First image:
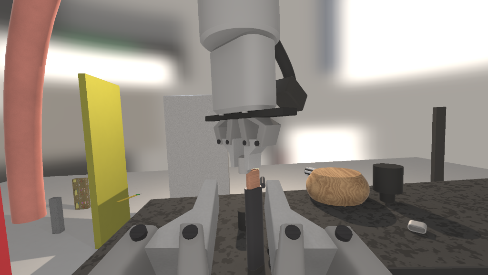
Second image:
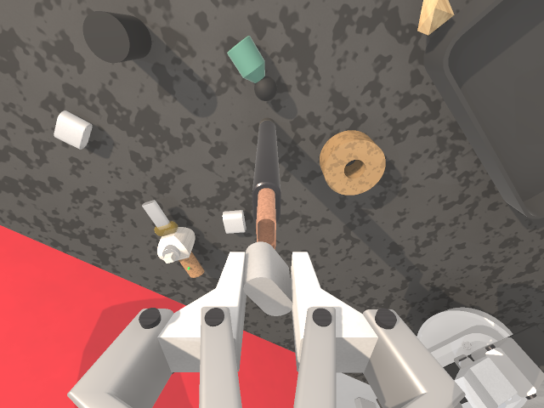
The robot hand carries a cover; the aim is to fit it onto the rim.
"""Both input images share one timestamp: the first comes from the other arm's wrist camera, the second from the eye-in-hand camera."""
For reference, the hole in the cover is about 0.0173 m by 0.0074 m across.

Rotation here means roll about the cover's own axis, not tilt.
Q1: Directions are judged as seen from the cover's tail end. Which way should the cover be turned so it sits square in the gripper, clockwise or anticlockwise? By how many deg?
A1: clockwise, 32°
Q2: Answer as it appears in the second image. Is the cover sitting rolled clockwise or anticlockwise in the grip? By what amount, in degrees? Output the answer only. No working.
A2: anticlockwise, 32°
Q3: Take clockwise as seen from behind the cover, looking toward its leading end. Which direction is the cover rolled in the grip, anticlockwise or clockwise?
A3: anticlockwise
